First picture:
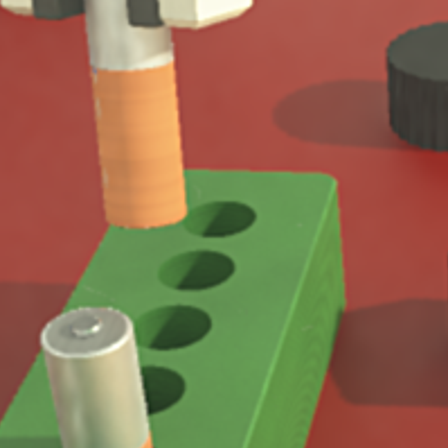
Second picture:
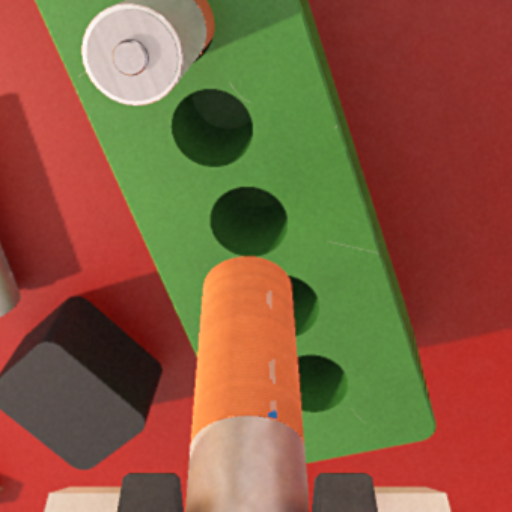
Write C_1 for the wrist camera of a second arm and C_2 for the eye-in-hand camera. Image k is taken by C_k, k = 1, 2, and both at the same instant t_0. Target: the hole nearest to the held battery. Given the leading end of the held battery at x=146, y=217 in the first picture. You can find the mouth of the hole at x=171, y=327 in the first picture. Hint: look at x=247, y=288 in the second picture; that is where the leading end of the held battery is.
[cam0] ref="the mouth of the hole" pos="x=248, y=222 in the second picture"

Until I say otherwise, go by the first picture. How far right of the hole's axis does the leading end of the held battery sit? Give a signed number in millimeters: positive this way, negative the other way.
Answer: -2
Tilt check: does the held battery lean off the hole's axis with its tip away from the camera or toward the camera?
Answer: toward
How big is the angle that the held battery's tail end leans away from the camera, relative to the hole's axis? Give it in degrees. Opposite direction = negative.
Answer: 12.2
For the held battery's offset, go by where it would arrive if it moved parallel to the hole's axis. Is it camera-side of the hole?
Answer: No.
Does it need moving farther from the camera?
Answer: No.
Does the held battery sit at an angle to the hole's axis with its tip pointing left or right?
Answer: left
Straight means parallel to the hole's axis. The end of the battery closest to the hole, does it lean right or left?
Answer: It leans left.
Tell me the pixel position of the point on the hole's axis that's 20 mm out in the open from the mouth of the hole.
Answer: x=157, y=235
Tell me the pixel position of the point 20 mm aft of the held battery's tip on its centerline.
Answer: x=136, y=109
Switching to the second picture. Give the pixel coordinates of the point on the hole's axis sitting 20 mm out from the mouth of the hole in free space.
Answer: x=237, y=276
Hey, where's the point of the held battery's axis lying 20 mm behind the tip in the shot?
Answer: x=247, y=392
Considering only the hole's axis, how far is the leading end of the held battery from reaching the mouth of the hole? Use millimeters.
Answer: 23 mm
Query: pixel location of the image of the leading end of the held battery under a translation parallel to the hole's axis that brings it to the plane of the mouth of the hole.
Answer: x=258, y=222
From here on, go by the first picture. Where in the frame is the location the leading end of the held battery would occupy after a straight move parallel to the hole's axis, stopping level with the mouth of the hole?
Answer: x=162, y=324
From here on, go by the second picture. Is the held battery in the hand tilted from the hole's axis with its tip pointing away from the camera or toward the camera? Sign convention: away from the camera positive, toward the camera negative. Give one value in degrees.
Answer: -10.5
